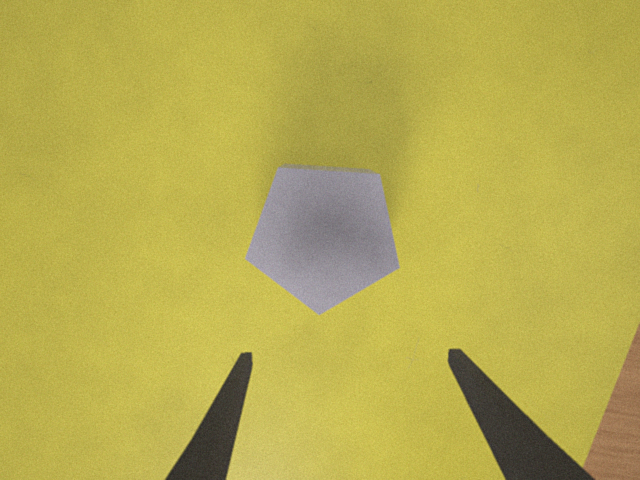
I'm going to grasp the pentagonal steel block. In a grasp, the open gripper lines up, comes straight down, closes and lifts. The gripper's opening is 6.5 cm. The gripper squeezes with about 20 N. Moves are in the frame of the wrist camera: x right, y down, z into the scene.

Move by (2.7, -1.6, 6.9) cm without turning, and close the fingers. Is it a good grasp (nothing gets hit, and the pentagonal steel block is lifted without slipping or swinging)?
No

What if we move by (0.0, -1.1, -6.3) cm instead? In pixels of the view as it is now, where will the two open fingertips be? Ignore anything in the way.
(184, 413) and (576, 406)

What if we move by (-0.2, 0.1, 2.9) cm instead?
(259, 337) and (419, 334)

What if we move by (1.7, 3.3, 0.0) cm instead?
(303, 457) and (499, 454)
